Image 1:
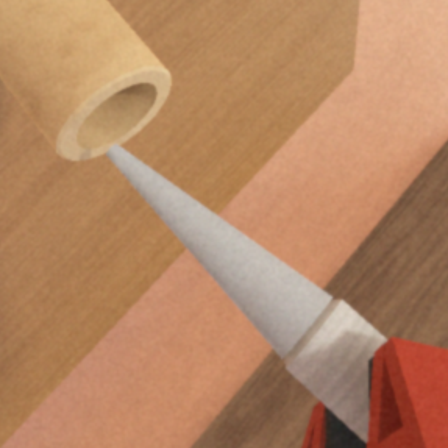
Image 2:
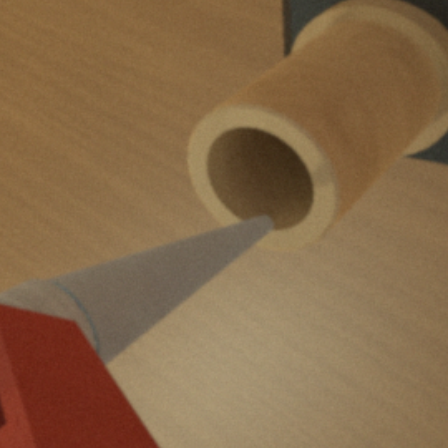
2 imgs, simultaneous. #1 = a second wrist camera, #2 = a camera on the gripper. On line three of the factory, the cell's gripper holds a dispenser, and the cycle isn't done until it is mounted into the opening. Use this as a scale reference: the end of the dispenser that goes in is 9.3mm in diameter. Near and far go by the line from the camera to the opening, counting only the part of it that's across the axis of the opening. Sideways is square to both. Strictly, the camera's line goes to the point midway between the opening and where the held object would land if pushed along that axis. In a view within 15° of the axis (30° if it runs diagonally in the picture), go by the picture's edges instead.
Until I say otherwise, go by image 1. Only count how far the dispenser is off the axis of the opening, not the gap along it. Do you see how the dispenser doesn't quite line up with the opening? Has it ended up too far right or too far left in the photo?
It's ended up too far left.

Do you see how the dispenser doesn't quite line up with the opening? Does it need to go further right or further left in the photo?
It needs to go further right.

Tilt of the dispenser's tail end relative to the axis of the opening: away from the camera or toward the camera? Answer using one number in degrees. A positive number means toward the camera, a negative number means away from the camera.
-3.7

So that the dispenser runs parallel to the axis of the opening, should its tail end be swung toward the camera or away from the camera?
toward

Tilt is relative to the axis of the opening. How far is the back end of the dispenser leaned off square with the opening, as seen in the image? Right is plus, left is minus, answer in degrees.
8.5°

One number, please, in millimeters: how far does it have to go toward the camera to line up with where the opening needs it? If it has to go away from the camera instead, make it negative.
-2.3 mm

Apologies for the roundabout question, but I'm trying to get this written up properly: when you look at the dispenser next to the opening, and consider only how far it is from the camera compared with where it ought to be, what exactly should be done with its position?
Move it farther from the camera
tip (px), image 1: (111, 149)
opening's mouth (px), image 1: (118, 116)
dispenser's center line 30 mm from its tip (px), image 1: (286, 308)
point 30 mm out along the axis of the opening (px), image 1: (259, 290)
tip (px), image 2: (266, 223)
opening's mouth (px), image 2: (258, 178)
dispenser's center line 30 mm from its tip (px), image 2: (84, 318)
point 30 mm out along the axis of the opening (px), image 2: (117, 301)
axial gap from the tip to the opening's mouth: 4.2 mm
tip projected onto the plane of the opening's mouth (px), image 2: (282, 207)
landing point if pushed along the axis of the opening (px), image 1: (93, 126)
